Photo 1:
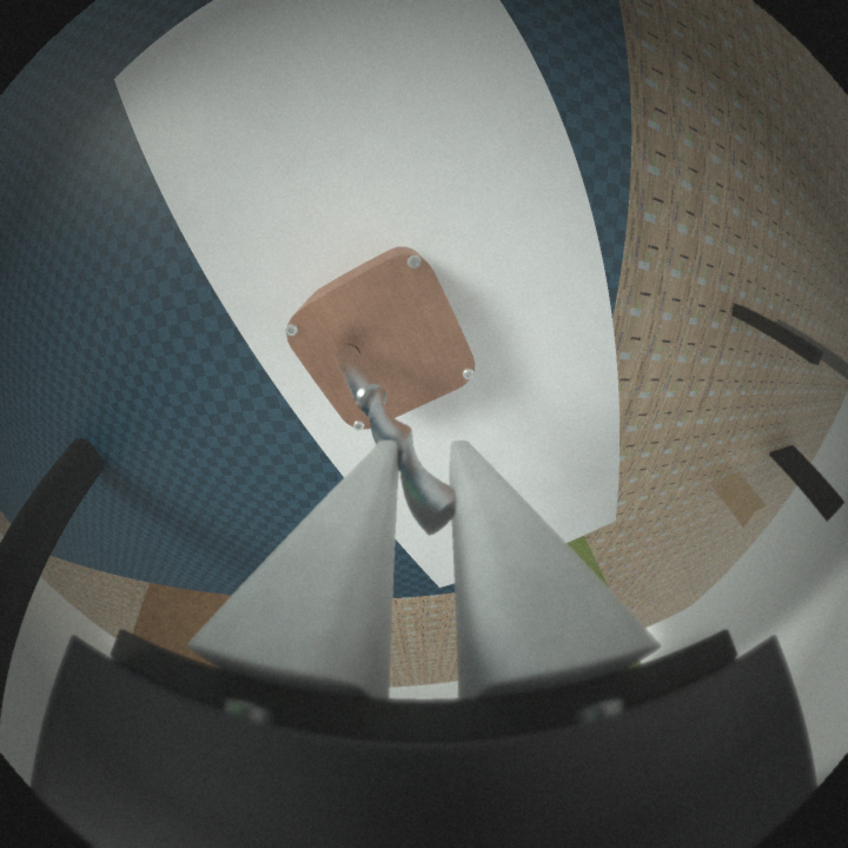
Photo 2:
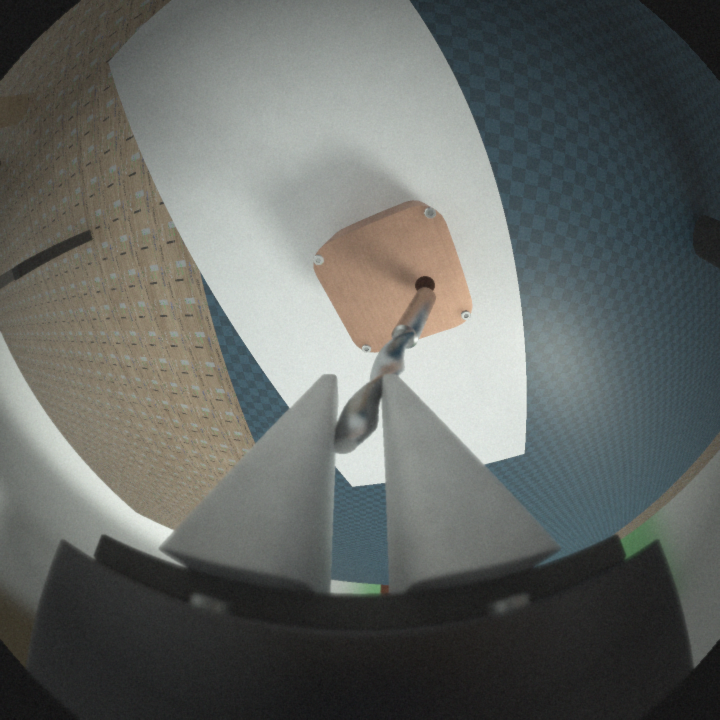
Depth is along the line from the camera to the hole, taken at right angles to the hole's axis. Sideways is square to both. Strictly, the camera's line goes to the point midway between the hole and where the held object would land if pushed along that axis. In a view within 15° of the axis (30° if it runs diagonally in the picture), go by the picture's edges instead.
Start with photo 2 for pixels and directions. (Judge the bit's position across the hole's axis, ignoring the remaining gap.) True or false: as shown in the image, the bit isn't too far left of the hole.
False
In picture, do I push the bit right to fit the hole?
Yes
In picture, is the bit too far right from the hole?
No
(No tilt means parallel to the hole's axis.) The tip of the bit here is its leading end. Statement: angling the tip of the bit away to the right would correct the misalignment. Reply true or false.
false
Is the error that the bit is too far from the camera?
Yes
